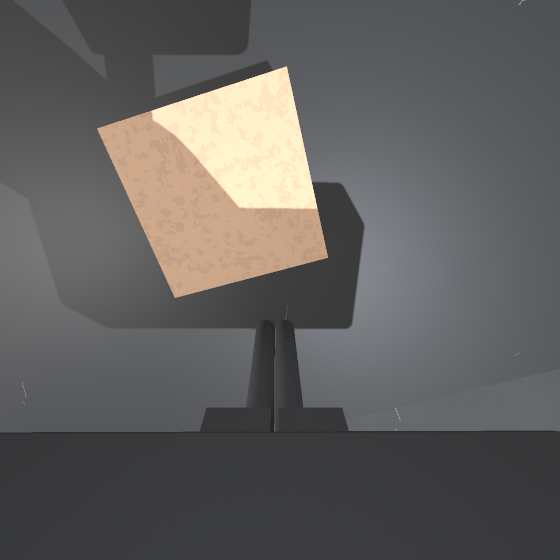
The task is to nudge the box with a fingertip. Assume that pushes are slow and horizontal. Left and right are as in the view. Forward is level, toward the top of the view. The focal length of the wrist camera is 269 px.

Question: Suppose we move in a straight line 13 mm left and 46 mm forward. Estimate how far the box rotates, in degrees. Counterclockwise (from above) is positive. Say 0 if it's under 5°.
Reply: 0

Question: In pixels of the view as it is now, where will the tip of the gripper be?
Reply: (246, 240)

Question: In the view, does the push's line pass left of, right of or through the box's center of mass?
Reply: Through it
